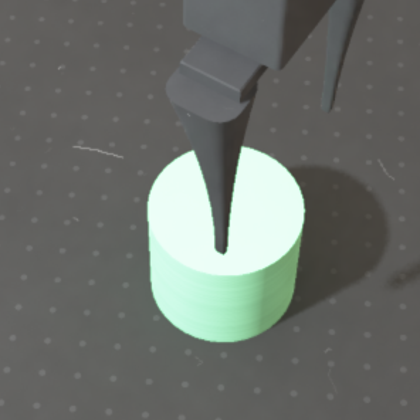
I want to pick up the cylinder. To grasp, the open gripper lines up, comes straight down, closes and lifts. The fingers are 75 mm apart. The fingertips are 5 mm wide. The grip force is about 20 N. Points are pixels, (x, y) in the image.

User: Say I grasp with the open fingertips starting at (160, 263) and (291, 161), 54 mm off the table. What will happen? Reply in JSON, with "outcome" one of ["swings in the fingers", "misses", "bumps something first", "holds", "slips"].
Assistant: {"outcome": "holds"}
